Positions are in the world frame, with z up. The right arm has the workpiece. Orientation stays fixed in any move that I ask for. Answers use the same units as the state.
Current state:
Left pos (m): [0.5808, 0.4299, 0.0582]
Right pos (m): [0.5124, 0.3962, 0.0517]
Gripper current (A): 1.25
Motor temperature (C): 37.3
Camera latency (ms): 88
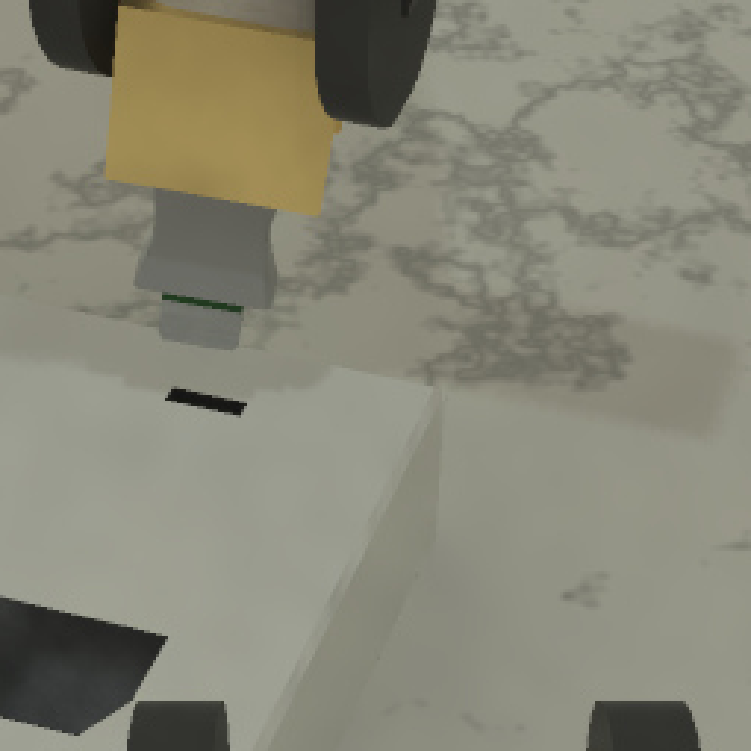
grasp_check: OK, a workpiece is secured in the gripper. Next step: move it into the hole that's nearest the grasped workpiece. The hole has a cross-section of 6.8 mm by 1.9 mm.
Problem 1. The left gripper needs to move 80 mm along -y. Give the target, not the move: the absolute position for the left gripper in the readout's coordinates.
[0.5808, 0.3499, 0.0582]
